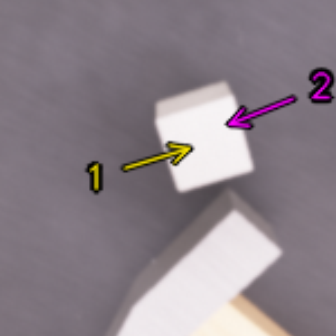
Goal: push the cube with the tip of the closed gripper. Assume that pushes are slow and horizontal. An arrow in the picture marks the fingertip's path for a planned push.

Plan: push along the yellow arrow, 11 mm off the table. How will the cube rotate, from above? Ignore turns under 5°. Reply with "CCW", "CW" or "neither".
CCW
